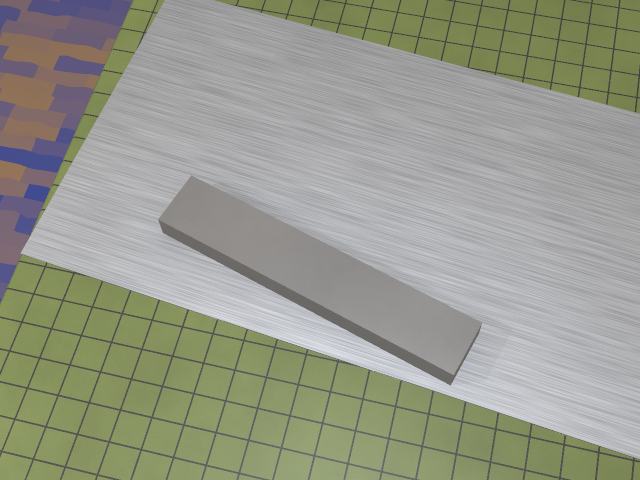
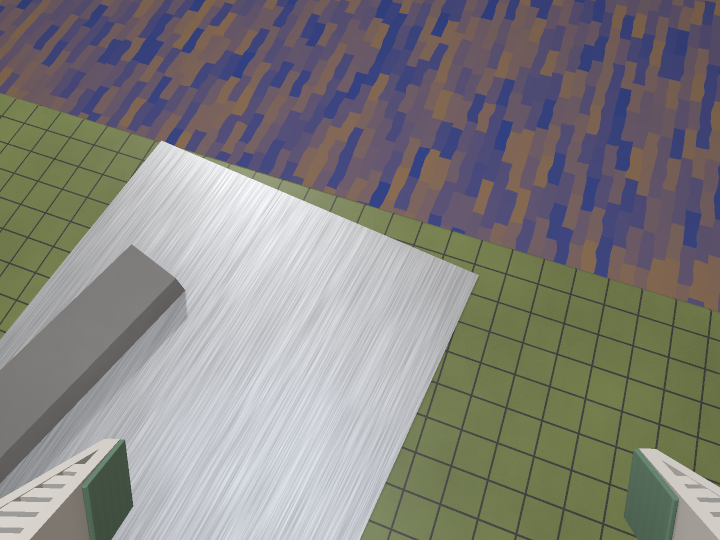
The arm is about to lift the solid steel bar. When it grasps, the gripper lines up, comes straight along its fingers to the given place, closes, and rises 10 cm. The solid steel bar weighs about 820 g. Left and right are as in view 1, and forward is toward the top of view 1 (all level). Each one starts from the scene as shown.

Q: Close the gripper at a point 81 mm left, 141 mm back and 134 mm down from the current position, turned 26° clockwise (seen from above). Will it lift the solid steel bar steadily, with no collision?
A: No

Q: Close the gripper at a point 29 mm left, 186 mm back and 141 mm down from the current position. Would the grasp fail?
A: Yes

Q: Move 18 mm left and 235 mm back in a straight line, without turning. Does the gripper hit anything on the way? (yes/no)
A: no

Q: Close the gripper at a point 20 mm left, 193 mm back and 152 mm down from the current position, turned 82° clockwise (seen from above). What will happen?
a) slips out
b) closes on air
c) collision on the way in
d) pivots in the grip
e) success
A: c

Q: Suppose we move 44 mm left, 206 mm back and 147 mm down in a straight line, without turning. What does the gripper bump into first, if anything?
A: The solid steel bar

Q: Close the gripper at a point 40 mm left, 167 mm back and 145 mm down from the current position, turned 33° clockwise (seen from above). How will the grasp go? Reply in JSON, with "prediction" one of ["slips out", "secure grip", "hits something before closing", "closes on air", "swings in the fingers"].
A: {"prediction": "secure grip"}
